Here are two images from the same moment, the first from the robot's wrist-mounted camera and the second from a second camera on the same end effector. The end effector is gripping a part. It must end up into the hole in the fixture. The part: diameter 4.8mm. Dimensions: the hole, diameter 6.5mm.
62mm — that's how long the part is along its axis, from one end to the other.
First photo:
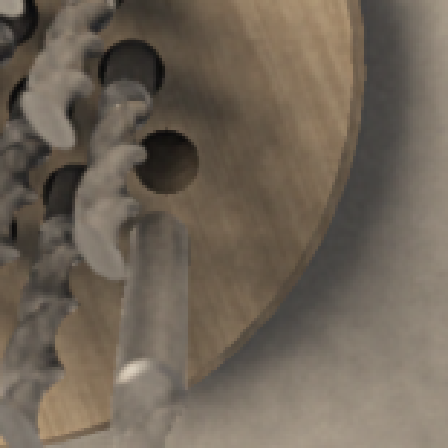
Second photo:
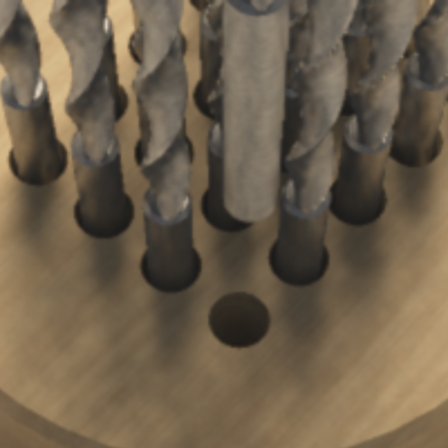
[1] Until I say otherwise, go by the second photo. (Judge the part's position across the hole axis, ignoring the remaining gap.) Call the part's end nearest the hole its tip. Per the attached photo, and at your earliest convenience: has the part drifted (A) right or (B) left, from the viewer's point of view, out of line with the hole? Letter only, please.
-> A
